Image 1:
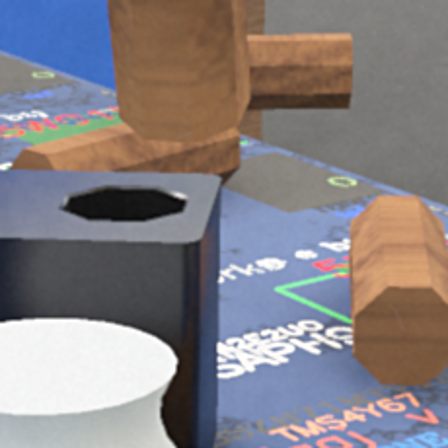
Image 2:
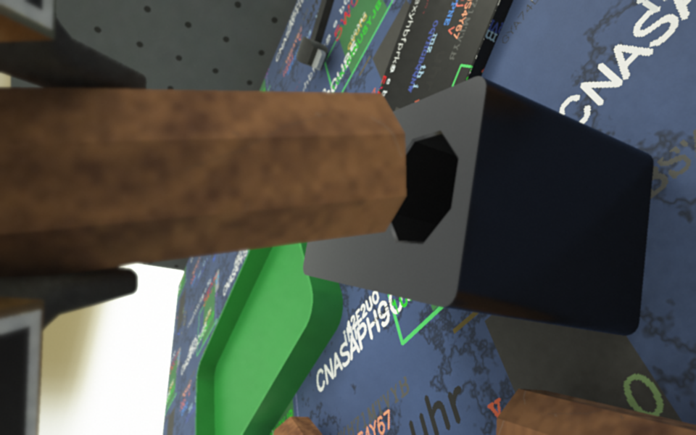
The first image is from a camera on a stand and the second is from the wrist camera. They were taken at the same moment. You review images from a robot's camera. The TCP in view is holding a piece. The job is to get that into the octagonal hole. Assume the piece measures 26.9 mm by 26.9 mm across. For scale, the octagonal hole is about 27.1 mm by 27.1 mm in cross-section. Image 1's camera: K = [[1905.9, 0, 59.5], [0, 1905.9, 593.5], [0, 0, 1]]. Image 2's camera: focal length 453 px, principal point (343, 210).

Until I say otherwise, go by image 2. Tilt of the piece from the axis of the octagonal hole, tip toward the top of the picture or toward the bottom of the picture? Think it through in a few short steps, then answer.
Tip at (369, 163)
50 mm back along its center line: (93, 179)
If it were straight, that would be at (100, 81)
The difference has a component of 95.6 px toward the bottom of the picture
At about 6.29 px/mm, that's 95.6 / 6.29 = 15.2 mm
Its rear end leans asin(15.2 / 50) = 18° that way, so its tip points toward the top of the picture
Answer: Up

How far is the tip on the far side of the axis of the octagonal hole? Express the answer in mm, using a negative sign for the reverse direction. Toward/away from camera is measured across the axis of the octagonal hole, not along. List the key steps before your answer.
Image 2: tip at (369, 163), octagonal hole at (417, 188)
Image 1: tip at (184, 107), octagonal hole at (124, 203)
Let g be the gap along the axis, d the offset away from image 2's camera, and s the offset downward in image 2
s ≈ -2.3 mm
In image 2 it looks 10.7 mm out along the axis: 0.83 g + 0.56 d + 0.01 s = 10.7
In image 1 it looks 13.3 mm across the axis (right is positive): -0.92 d - 0.39 s = 13.3
Solving: g = 22.0 mm, d = -13.5 mm
Answer: -13.5

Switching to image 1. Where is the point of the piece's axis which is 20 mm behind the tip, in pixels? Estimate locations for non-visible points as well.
(178, 24)

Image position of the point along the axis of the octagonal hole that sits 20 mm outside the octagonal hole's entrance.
(123, 114)

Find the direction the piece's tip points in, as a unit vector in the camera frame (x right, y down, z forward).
[0.11, 0.70, 0.71]

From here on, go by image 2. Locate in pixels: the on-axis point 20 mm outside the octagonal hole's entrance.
(348, 168)

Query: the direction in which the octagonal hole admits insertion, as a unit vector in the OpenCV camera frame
[0.88, 0.21, 0.43]

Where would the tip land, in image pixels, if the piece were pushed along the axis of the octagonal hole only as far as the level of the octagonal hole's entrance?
(452, 188)

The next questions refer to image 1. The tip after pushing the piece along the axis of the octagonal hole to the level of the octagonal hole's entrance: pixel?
(183, 206)
